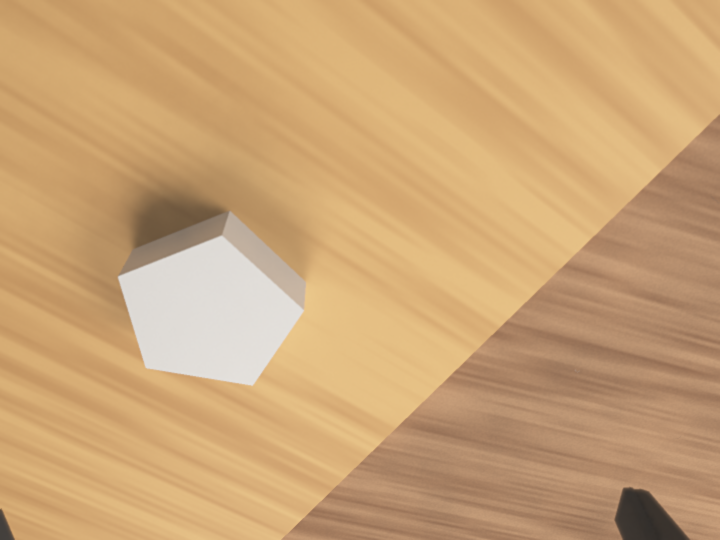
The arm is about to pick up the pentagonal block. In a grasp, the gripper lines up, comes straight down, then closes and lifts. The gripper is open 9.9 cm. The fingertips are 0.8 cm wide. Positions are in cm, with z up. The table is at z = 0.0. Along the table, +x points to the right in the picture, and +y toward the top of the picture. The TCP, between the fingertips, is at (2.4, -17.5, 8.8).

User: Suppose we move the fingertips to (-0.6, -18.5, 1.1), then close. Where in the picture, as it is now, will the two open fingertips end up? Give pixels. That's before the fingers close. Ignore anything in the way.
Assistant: (28, 310) and (399, 300)

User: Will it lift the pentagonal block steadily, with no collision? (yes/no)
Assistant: yes

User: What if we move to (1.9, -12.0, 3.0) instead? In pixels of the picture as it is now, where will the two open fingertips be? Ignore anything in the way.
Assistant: (37, 89) and (545, 78)

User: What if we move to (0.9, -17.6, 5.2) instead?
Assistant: (11, 384) and (484, 369)
